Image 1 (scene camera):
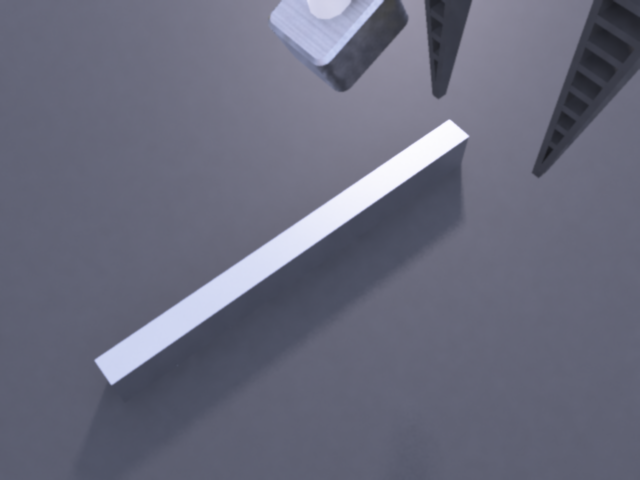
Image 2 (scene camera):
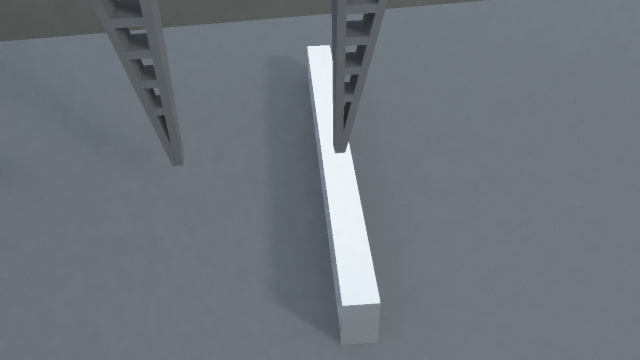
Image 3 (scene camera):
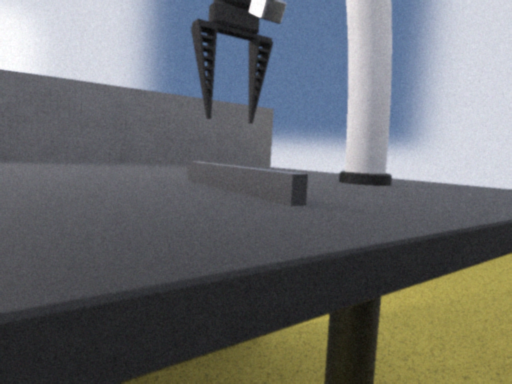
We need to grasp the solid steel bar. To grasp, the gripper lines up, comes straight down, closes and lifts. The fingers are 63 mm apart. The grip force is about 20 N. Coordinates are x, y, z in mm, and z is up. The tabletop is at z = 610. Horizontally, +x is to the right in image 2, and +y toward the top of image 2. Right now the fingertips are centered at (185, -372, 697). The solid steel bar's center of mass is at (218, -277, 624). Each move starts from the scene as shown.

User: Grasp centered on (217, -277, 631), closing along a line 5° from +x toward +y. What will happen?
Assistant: It's held firmly, and lifts cleanly.

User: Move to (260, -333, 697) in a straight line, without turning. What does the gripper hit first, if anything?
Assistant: Nothing

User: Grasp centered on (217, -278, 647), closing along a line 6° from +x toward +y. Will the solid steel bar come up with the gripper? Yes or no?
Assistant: No
